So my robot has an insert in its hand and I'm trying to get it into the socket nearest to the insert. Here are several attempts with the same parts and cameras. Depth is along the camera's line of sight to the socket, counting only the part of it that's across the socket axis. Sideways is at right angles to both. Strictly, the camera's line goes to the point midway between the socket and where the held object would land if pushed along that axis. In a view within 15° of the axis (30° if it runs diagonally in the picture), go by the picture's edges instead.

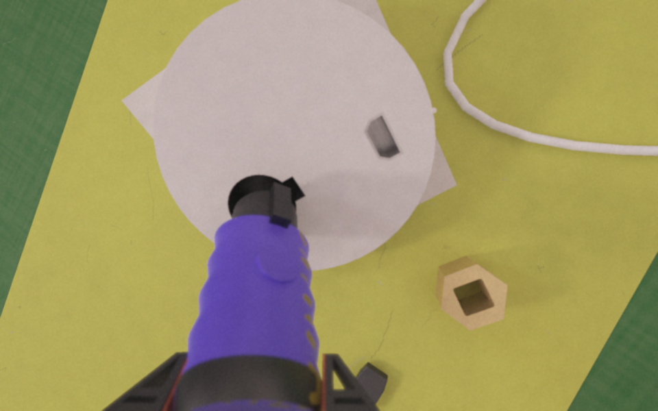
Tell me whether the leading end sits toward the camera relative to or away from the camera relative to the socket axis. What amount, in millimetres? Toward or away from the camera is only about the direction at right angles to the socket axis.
0 mm
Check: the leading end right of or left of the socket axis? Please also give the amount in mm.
right, 3 mm
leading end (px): (265, 215)

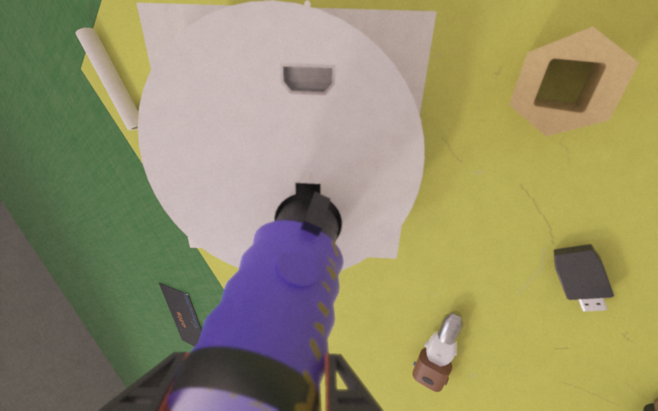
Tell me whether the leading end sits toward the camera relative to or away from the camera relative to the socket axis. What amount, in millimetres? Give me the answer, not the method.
0 mm
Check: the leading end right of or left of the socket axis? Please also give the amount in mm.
0 mm
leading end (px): (308, 224)

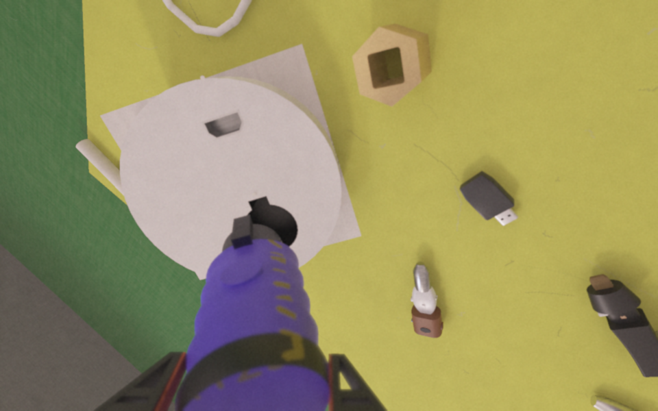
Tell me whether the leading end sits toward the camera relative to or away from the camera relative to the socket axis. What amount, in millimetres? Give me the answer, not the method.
toward, 6 mm
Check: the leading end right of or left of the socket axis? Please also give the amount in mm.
left, 5 mm
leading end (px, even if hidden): (253, 250)

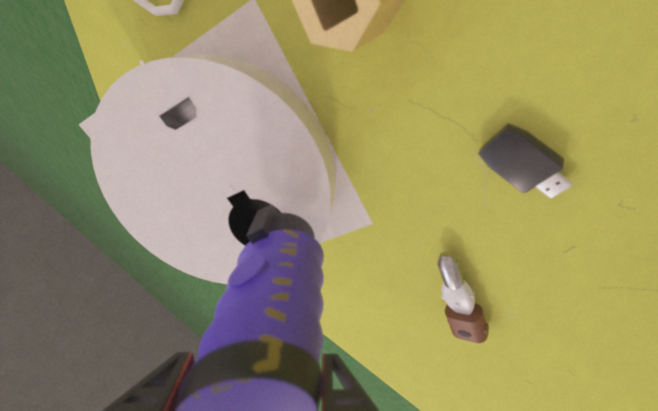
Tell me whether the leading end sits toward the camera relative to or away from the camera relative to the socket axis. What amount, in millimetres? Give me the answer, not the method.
toward, 9 mm
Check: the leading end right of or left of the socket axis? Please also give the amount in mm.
right, 14 mm
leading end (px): (285, 237)

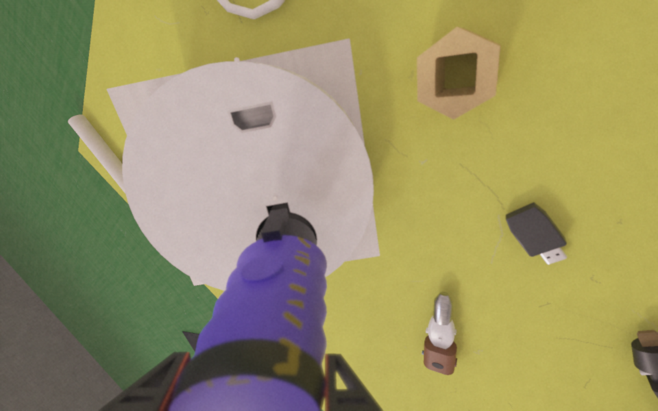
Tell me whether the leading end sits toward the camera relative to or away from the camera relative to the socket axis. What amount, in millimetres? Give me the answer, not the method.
toward, 5 mm
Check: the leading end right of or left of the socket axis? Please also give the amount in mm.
right, 1 mm
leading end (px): (287, 243)

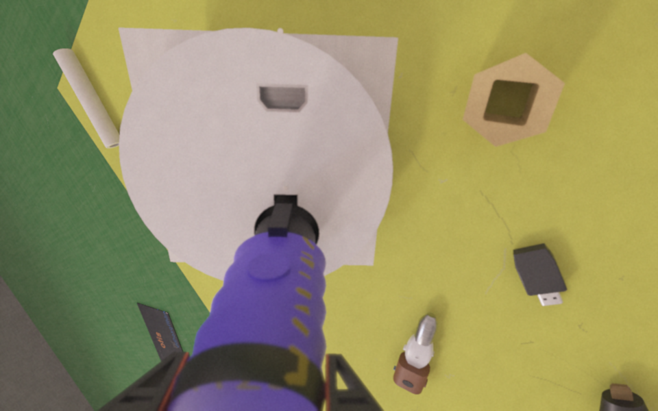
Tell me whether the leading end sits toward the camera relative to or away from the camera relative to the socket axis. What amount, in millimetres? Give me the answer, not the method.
0 mm
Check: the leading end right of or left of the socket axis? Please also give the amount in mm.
0 mm
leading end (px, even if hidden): (285, 237)

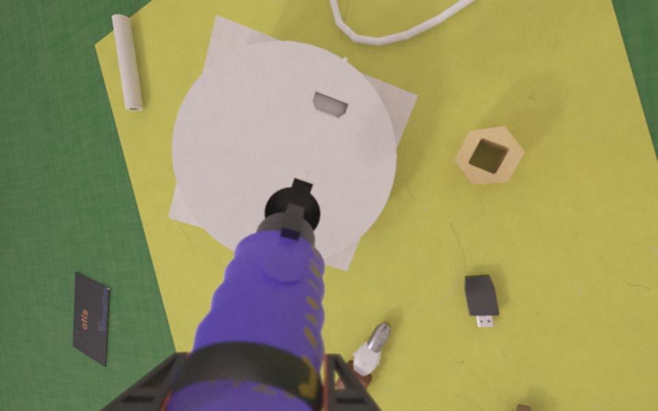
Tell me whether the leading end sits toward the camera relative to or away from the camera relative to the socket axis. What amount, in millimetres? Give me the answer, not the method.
away, 2 mm
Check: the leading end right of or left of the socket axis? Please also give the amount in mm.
left, 1 mm
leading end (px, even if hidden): (285, 237)

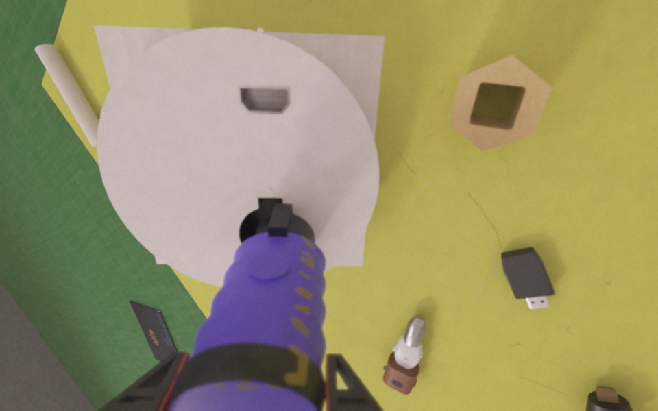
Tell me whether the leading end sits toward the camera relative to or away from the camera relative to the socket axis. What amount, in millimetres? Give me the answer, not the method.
toward, 2 mm
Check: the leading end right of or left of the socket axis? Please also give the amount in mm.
right, 6 mm
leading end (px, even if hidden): (285, 237)
